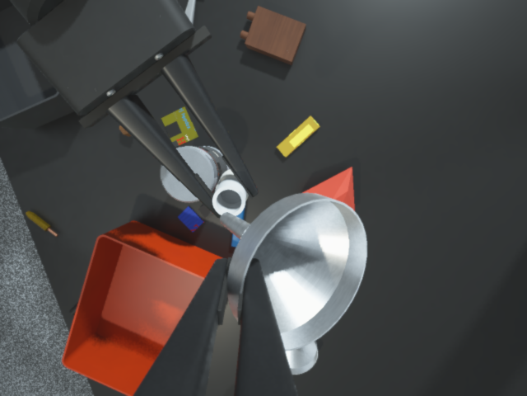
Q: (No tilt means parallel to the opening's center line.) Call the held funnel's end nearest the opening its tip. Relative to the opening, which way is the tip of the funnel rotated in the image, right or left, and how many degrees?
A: Left, 29 degrees
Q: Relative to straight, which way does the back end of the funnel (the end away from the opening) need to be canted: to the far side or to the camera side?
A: Far side
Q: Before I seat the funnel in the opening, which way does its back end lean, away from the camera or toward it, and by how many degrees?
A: Toward the camera, by 11 degrees.
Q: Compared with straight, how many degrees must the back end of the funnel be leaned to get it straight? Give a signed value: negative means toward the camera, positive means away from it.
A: +11°
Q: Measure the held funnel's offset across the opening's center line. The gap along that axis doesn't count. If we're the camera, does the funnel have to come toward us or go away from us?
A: toward us
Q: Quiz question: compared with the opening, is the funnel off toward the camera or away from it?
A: Away from it
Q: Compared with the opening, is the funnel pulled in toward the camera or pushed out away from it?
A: Pushed out
